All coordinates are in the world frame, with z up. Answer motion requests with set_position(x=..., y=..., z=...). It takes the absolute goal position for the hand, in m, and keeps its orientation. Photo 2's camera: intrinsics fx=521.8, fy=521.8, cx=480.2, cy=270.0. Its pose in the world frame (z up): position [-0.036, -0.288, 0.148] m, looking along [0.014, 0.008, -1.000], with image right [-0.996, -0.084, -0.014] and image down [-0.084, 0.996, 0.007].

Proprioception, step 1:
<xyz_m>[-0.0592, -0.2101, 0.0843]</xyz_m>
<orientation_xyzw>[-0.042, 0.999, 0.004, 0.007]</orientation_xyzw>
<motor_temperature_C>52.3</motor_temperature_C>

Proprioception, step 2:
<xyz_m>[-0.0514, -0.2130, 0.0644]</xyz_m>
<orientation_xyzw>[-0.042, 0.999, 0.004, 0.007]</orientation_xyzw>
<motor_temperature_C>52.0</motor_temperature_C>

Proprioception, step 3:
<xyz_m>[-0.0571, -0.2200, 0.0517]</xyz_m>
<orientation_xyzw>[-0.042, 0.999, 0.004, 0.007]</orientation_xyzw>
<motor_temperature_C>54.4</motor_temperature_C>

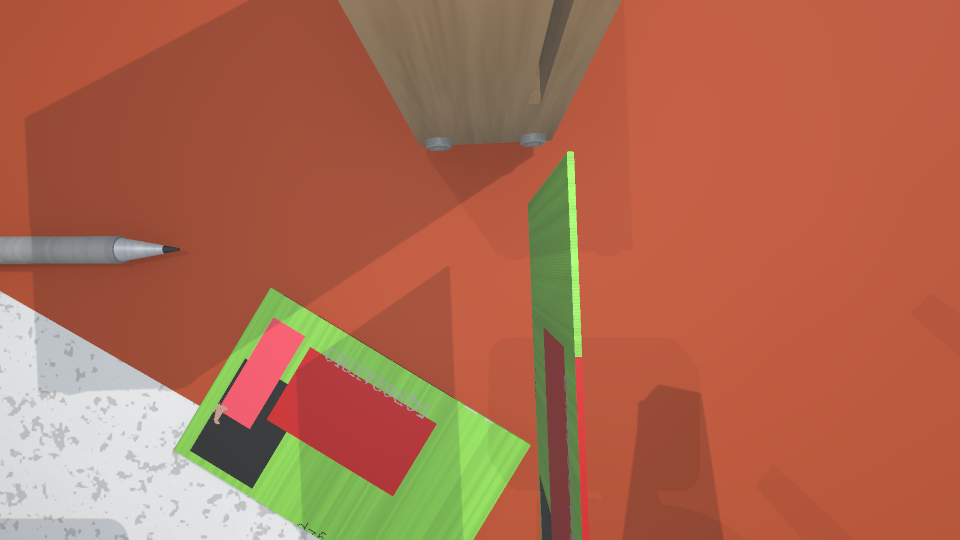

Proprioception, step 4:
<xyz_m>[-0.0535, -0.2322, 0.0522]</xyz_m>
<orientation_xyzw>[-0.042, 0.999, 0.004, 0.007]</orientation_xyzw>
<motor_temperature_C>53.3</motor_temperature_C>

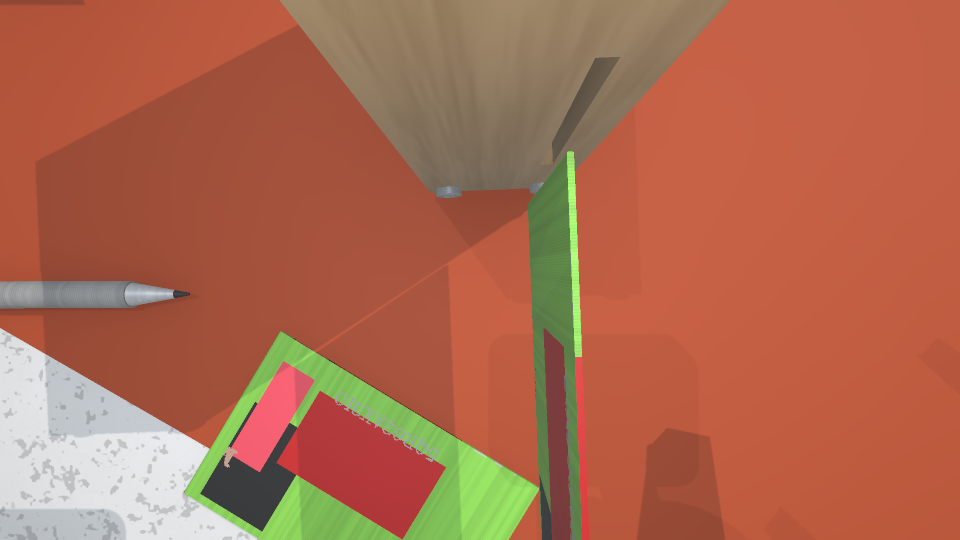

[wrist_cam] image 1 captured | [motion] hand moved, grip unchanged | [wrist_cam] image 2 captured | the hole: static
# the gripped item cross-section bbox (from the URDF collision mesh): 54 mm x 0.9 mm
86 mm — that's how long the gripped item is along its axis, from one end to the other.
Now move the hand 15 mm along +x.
set_position(x=-0.0385, y=-0.2322, z=0.0522)

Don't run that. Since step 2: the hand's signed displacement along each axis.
[-0.0021, -0.0192, -0.0122]
